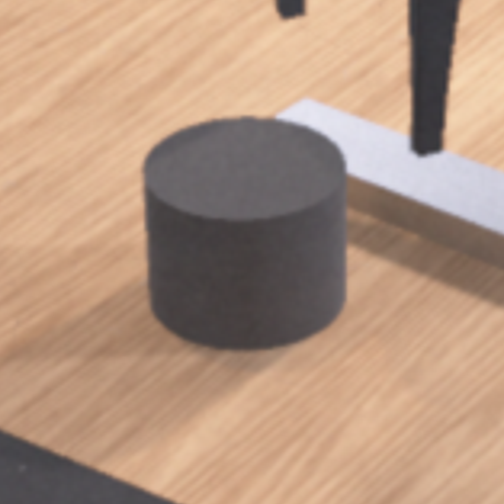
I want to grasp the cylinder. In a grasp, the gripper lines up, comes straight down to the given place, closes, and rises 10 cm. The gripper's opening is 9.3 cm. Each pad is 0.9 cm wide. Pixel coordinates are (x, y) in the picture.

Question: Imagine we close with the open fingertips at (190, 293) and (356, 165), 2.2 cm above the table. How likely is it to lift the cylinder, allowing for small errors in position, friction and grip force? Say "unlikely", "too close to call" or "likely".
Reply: likely
